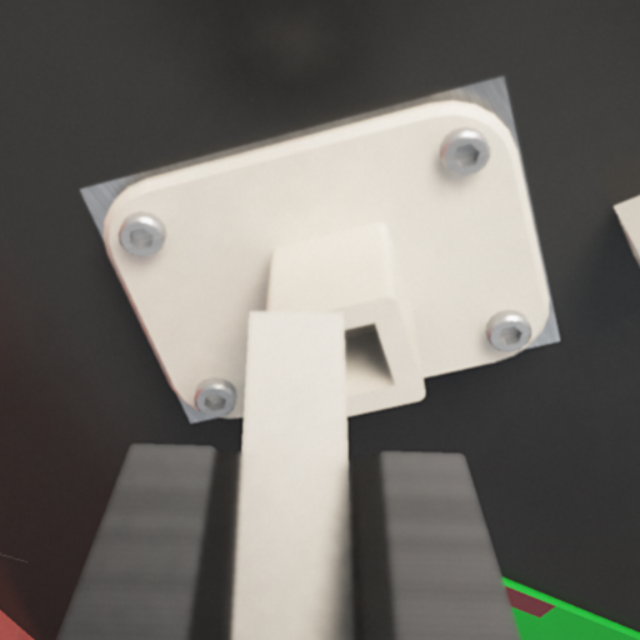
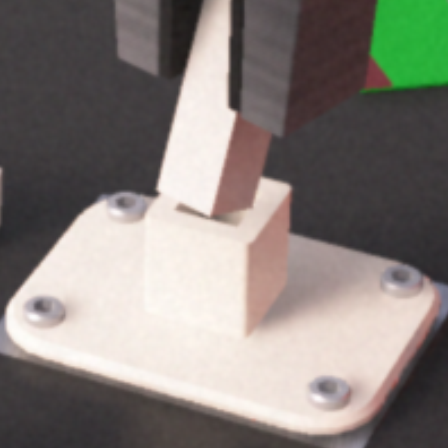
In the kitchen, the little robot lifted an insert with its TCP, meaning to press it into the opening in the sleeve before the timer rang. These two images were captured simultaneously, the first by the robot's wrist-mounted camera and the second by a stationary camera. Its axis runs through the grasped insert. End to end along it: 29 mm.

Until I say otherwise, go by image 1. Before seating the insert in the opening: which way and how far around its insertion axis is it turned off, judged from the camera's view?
clockwise 18°
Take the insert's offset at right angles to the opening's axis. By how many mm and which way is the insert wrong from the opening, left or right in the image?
4.8 mm left
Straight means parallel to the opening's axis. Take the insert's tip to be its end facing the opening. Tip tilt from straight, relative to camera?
20° toward the camera.
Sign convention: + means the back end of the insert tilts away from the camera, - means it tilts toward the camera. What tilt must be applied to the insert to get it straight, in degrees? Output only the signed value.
-20
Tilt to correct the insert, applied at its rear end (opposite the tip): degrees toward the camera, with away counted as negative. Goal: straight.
20°
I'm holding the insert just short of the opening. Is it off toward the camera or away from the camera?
It's off toward the camera.
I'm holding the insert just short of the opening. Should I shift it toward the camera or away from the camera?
I should shift it away from the camera.
